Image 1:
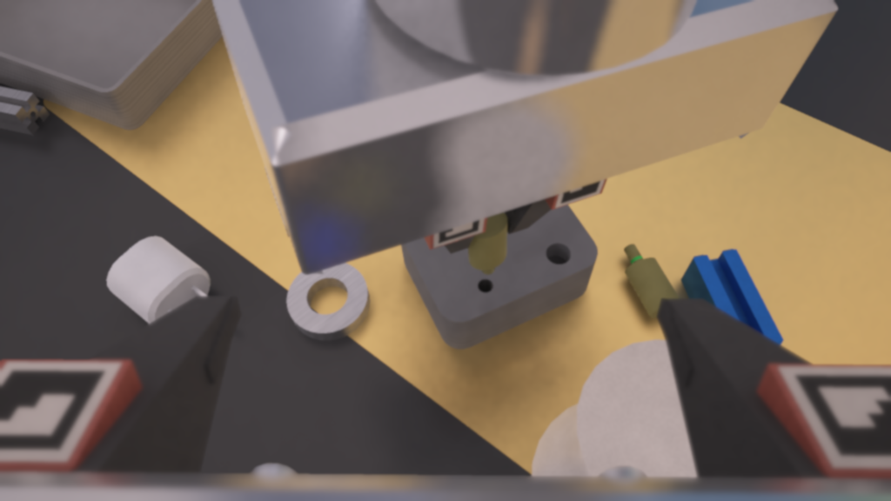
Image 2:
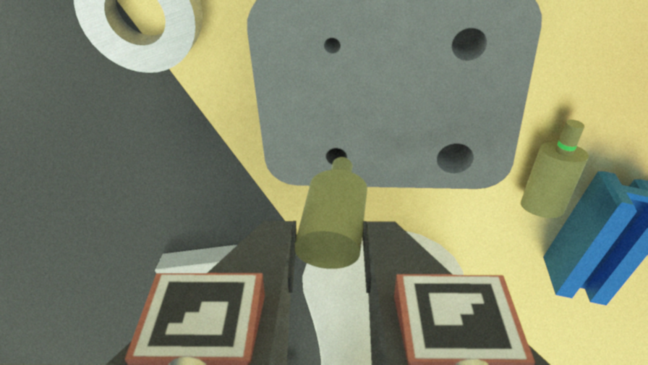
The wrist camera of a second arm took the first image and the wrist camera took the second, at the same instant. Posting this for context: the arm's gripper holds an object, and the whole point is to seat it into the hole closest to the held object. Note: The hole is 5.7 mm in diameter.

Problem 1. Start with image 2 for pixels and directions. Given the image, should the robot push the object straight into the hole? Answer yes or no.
No. Swing the object's rear end 2° to the right, pivoting on its tip. Move the object 2 mm to the left and 3 mm further from the camera. Then slide it straight in.
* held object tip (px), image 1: (488, 268)
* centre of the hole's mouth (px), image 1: (485, 285)
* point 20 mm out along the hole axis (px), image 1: (486, 259)
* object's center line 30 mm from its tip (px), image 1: (486, 225)
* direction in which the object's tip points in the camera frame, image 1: [0.08, 0.50, 0.86]
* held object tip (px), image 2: (342, 165)
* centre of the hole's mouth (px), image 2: (336, 156)
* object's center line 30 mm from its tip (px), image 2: (327, 245)
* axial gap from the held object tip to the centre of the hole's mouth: 7 mm
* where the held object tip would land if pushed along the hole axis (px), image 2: (344, 149)
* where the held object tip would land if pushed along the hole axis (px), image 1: (487, 278)
